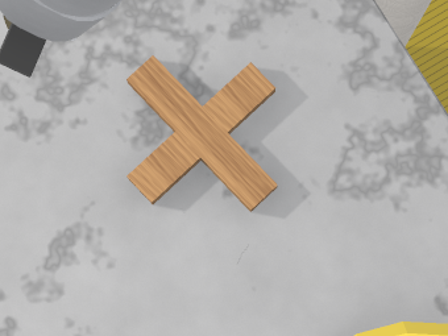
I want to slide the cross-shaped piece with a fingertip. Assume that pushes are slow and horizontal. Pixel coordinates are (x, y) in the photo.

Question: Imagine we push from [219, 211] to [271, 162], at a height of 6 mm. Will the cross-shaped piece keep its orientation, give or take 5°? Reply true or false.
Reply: false
